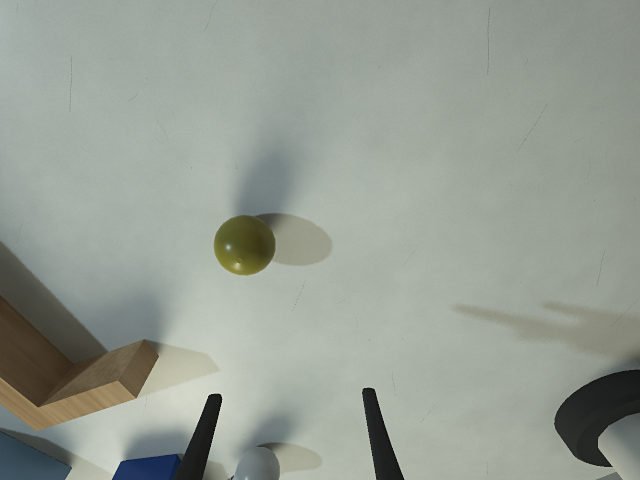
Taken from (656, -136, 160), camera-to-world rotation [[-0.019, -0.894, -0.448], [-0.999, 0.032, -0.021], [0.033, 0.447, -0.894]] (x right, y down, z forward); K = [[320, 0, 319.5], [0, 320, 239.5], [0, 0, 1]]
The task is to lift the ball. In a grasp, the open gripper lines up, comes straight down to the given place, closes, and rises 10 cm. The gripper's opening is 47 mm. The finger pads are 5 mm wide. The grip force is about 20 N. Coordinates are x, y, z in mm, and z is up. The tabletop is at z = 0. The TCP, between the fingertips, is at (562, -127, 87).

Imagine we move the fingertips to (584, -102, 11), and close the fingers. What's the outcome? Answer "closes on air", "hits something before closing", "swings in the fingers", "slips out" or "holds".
holds
